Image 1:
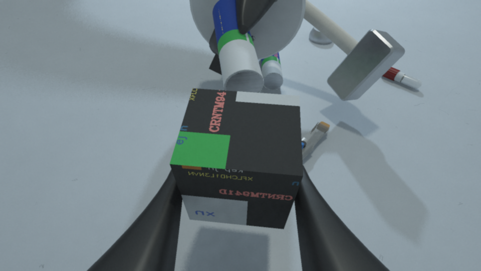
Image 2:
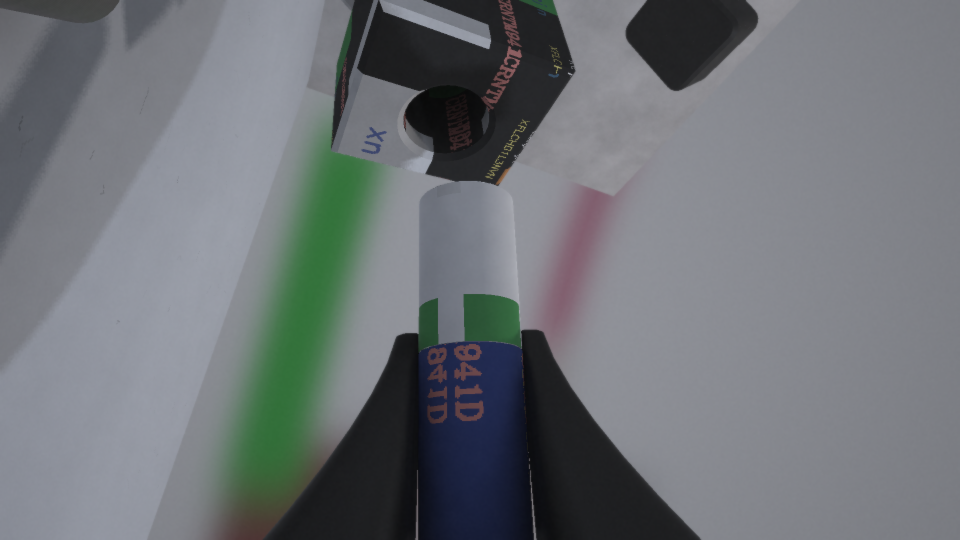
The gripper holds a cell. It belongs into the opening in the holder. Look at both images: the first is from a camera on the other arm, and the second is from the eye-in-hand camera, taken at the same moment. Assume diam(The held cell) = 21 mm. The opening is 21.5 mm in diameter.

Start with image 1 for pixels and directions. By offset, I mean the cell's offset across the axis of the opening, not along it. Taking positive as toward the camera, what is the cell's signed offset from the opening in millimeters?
+2.8 mm
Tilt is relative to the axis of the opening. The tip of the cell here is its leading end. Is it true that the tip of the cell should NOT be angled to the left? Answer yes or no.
no
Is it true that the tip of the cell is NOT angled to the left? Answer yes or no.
yes
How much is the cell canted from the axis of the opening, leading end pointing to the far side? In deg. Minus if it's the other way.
+1
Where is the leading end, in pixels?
(244, 85)
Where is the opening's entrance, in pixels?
(239, 125)
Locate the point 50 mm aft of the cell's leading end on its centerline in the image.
(231, 30)
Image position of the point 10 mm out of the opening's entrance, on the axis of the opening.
(241, 110)
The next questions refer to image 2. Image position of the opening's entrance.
(446, 125)
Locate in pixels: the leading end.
(466, 203)
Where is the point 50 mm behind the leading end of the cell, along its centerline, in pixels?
(472, 434)
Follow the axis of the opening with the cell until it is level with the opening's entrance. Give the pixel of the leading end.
(457, 128)
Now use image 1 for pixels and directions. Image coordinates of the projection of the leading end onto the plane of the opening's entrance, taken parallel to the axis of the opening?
(239, 121)
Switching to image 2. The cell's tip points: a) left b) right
b
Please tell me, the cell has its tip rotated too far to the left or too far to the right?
Too far to the right.
